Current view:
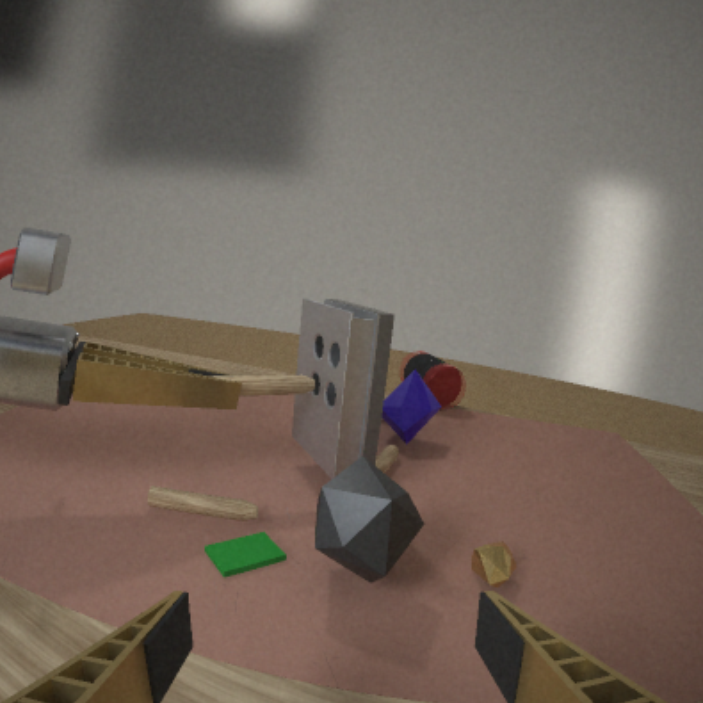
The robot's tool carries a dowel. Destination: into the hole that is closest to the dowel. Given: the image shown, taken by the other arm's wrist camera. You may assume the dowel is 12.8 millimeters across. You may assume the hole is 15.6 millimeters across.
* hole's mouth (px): (314, 383)
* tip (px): (312, 384)
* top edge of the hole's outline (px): (314, 372)
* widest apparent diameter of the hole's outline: 23 px
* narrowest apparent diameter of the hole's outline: 9 px
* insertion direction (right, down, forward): [0.91, -0.04, 0.42]
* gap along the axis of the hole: 1.8 mm
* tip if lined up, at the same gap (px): (312, 384)
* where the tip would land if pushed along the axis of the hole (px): (315, 384)
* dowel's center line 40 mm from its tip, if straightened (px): (255, 385)
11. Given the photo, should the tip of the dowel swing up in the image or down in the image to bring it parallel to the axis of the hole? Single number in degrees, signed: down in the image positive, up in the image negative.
0
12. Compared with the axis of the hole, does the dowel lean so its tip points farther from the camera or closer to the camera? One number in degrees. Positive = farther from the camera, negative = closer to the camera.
0
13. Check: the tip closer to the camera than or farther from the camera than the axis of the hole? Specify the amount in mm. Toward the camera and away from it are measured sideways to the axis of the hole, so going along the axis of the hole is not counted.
Hard to tell from this view: somewhere between 4.0 mm closer and 10.0 mm farther. I'd look again from closer, or from another side.
